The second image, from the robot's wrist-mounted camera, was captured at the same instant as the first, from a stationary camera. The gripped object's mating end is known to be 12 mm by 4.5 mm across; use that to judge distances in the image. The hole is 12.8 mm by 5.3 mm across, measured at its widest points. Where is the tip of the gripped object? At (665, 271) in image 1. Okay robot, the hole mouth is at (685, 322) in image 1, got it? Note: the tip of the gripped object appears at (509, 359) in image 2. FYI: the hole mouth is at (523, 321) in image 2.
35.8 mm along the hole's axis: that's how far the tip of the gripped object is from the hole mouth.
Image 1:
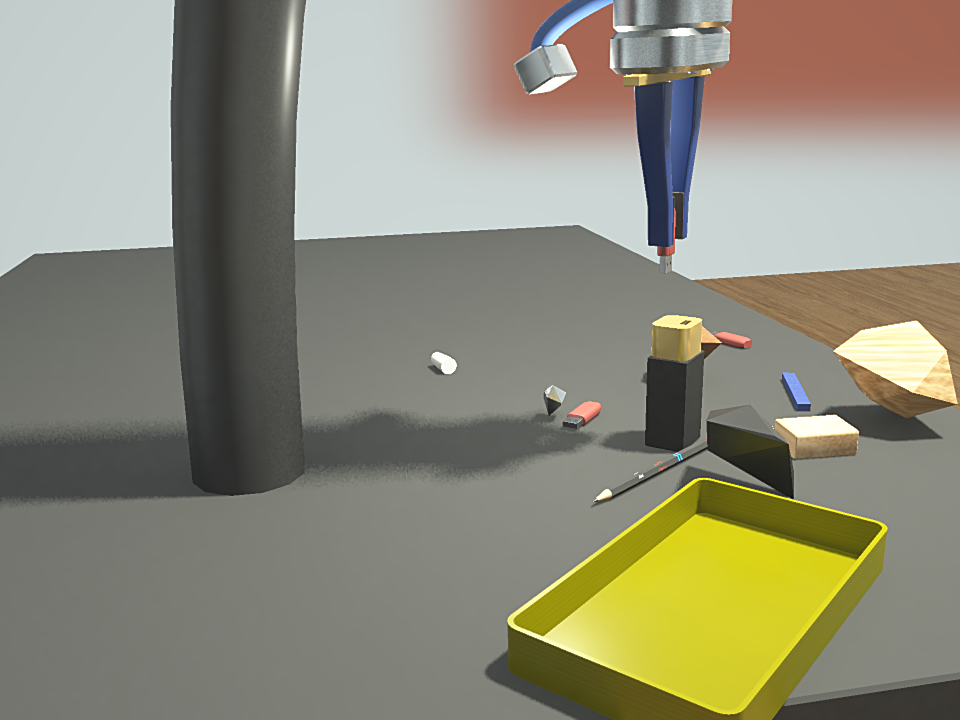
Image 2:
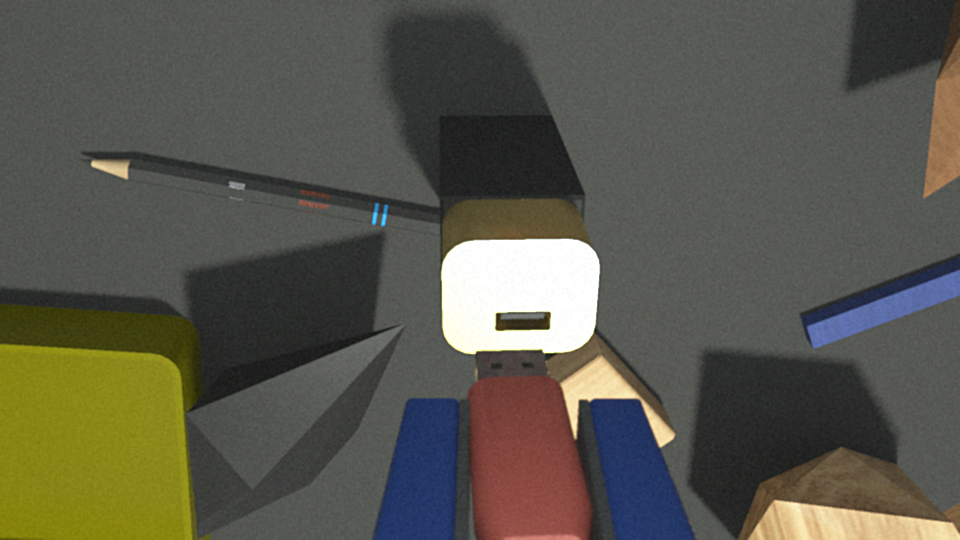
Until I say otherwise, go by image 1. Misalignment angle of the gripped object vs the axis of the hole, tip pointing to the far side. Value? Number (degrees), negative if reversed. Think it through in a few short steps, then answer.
If it were straight, the gripped object would be seen about 79° from end-on
It's seen about 79° from end-on
Its rear end leans 79 - 79 = 0°
So: 0
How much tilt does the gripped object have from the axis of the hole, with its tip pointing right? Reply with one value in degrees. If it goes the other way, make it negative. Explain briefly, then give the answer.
Tip at (665, 271)
10 mm back along its center line: (665, 257)
If it were straight, that would be at (666, 257)
The difference has a component of 0.3 px left
At about 1.48 px/mm, that's 0.3 / 1.48 = 0.2 mm
Its rear end leans asin(0.2 / 10) = 1° that way, so its tip points right
So: 1
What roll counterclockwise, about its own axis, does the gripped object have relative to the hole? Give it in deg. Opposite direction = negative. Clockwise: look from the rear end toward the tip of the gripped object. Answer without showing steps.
0
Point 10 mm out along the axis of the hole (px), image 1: (686, 308)
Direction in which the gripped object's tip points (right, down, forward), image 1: [0.04, 0.96, 0.27]
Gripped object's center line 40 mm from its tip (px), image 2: (532, 519)
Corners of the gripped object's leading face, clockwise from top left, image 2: (475, 349), (543, 347), (542, 369), (475, 370)
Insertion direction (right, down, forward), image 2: [-0.04, -0.46, 0.89]
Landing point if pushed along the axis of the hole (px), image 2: (496, 267)
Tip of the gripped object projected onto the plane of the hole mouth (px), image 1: (664, 322)
